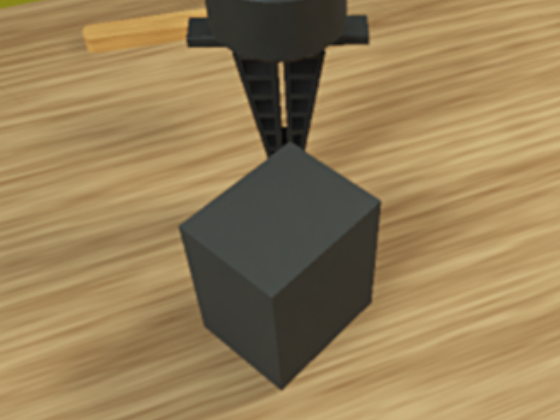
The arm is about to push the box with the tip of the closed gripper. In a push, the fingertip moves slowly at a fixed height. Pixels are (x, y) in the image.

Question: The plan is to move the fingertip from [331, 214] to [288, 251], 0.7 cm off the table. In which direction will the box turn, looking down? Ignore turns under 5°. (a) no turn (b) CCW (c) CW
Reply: b
